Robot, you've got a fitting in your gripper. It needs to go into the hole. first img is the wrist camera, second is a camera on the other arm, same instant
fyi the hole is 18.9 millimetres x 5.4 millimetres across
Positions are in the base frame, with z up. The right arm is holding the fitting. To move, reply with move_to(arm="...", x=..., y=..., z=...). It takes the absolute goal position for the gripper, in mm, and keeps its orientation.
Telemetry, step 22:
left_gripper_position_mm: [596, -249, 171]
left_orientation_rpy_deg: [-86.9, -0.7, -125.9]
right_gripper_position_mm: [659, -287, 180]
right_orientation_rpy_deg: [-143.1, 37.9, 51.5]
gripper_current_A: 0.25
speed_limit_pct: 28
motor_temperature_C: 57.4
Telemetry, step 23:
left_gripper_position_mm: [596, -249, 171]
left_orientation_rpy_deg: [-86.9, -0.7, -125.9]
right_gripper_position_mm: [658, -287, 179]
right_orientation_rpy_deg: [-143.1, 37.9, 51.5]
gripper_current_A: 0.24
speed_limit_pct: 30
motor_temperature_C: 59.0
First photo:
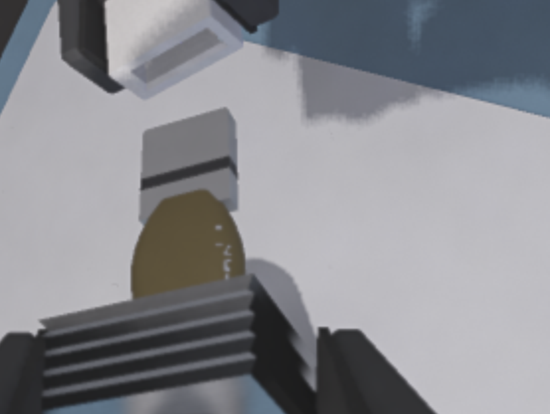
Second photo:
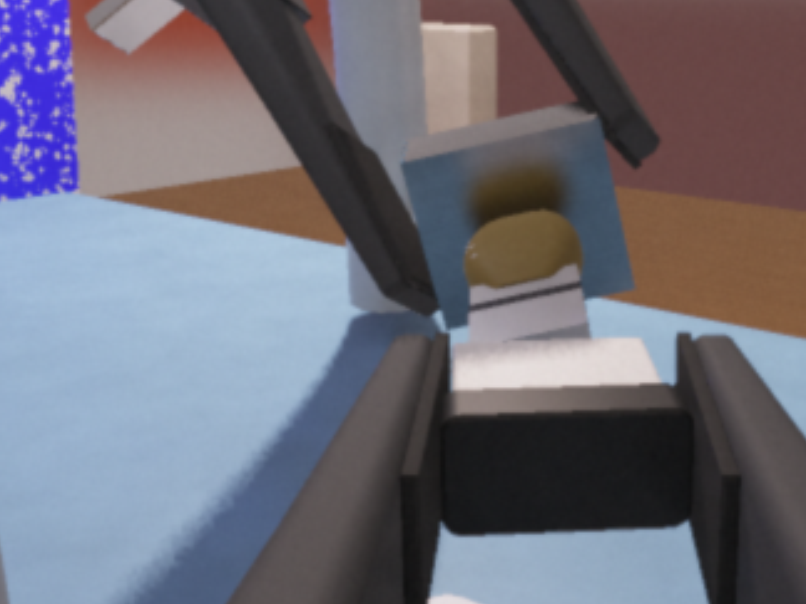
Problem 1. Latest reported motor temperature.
59.0 C

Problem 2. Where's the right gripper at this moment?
[658, -287, 179]
